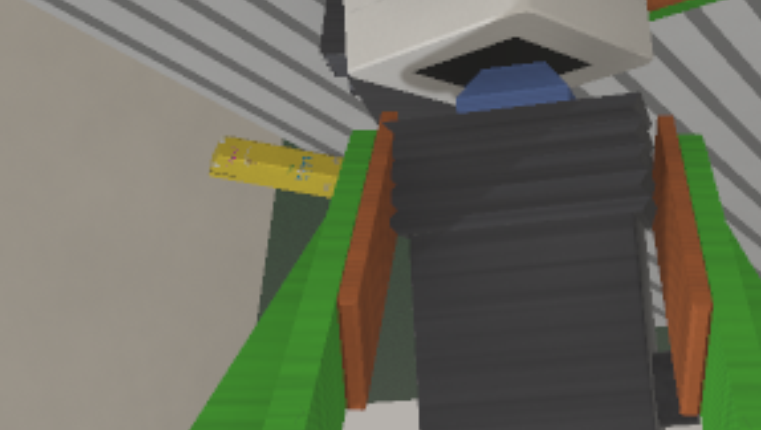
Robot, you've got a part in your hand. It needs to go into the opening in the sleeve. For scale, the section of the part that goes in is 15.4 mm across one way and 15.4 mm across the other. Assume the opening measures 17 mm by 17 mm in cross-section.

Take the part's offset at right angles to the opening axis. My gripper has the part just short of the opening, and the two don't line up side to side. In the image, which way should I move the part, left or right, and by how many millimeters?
Left, 2.1 mm
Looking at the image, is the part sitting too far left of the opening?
No
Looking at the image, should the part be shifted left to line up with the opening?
Yes
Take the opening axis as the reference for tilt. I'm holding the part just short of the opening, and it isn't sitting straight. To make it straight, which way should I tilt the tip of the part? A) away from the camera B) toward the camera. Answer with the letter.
A
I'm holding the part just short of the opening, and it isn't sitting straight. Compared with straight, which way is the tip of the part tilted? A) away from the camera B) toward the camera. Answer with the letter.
B
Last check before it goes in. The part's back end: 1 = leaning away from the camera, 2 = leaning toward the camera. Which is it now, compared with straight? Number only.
1
